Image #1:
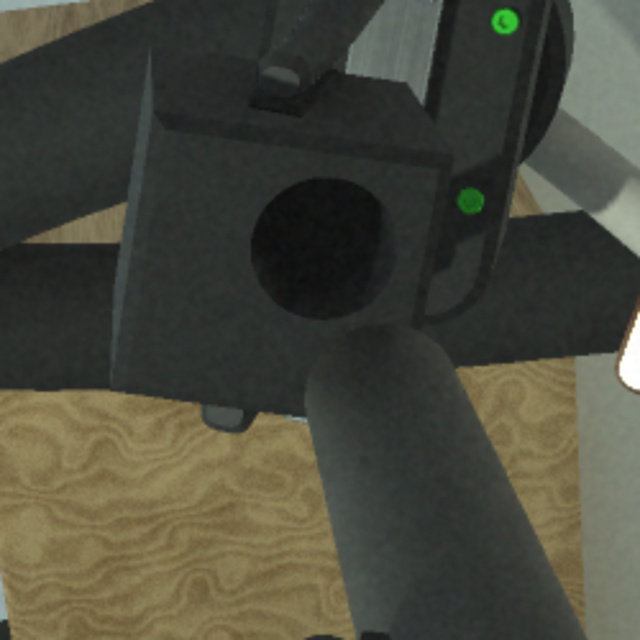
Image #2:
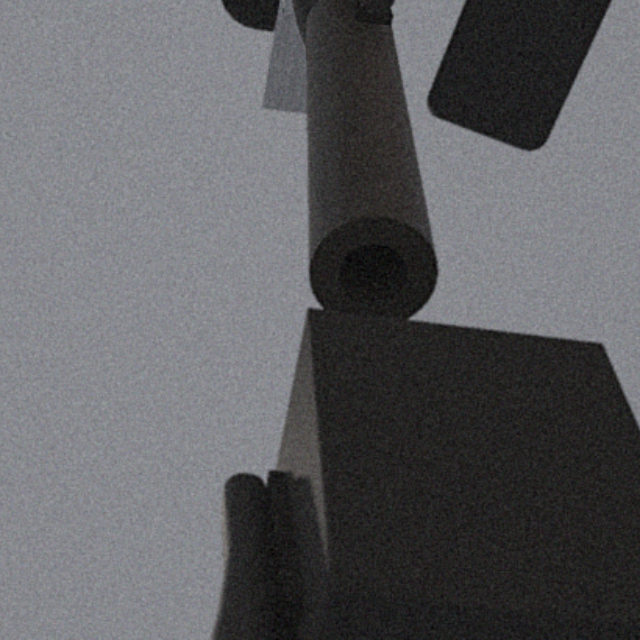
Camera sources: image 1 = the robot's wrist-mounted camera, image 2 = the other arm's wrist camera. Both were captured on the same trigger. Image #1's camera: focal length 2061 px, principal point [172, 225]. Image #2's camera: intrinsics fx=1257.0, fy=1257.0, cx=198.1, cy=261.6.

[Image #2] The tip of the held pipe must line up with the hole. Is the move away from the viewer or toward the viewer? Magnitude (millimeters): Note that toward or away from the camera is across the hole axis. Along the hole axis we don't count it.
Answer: away, 10 mm

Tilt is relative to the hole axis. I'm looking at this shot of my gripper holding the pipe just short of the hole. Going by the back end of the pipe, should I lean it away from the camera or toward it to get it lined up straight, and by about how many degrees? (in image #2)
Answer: Toward the camera, 1.9°

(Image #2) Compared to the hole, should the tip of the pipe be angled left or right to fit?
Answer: Right.
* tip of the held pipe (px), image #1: [382, 398]
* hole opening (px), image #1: [324, 249]
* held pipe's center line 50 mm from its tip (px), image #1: [441, 564]
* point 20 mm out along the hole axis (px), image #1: [339, 297]
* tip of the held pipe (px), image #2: [373, 274]
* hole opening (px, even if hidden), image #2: [463, 412]
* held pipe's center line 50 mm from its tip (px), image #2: [358, 128]
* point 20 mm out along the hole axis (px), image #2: [441, 324]
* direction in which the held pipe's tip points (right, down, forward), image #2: [-0.07, 0.49, -0.87]
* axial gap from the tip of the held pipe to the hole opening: 20 mm
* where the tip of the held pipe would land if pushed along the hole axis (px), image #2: [387, 357]
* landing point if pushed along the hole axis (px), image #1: [364, 343]
